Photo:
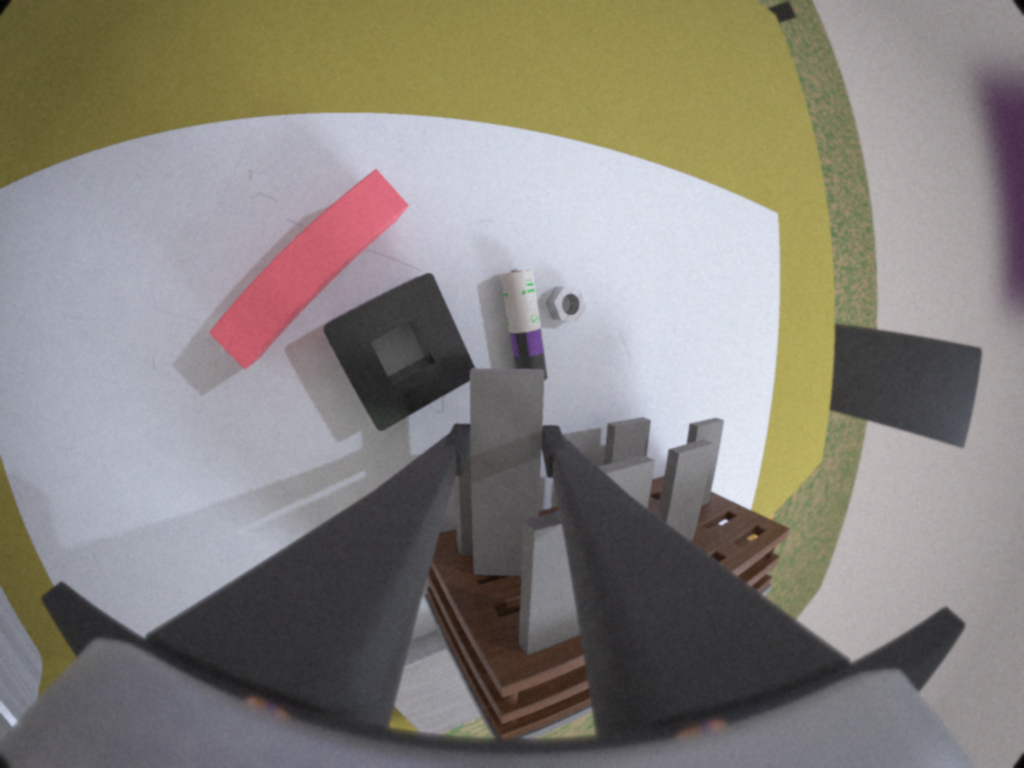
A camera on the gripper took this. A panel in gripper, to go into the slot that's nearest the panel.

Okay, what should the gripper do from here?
Twist the panel 26° anticlockwise, as seen from its back end. Then guide it straight in.
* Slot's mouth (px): (504, 571)
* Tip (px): (504, 571)
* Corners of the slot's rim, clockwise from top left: (472, 574), (527, 559), (535, 568), (478, 583)
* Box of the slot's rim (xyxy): [472, 559, 535, 583]
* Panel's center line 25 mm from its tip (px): (505, 522)
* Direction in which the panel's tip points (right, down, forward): [-0.02, 0.98, 0.20]

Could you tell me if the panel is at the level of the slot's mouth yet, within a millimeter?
Yes
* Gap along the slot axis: 0.0 cm
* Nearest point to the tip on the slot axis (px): (504, 571)
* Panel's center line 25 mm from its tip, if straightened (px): (505, 522)
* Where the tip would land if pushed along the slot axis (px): (504, 571)
